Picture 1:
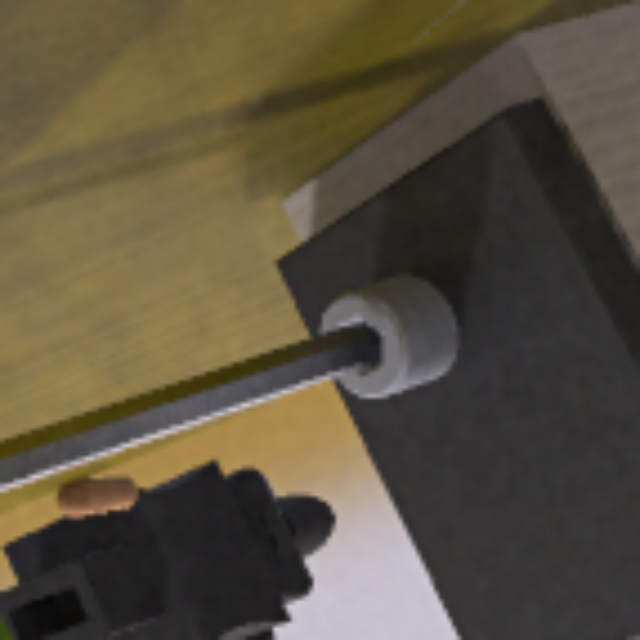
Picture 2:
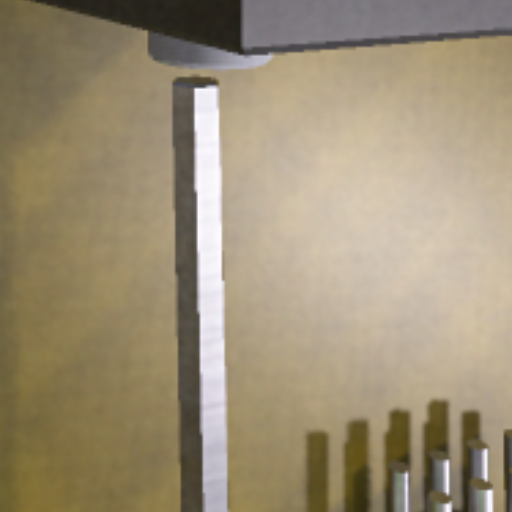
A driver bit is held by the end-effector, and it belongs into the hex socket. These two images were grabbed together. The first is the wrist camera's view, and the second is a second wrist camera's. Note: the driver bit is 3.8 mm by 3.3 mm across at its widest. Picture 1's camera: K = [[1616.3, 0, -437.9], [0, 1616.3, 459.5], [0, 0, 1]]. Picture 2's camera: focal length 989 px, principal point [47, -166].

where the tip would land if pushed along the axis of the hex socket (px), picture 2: [195, 60]
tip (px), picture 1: [357, 345]
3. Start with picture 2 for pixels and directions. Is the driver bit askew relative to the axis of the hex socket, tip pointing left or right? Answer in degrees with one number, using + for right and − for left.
-1
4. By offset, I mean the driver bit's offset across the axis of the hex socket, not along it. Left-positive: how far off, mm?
1.0 mm
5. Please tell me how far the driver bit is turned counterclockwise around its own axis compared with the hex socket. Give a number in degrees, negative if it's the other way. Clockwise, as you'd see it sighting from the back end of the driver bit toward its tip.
5
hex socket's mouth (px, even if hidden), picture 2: [209, 59]
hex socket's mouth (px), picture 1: [359, 346]
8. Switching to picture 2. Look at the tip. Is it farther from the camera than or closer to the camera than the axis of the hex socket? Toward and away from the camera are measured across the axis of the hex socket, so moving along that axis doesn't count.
closer
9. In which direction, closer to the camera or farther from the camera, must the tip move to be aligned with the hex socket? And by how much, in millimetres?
farther, 0.8 mm
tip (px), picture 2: [195, 80]
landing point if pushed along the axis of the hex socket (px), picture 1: [370, 341]
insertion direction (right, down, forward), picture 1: [0.92, -0.28, 0.28]
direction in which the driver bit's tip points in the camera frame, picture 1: [0.92, -0.29, 0.27]
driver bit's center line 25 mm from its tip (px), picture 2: [203, 434]
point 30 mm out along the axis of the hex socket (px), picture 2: [212, 484]
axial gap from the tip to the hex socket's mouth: 1.4 mm
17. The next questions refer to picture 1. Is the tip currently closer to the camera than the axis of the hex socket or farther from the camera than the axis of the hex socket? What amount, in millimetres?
closer, 1.3 mm
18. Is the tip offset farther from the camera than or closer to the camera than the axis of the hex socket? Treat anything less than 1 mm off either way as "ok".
closer
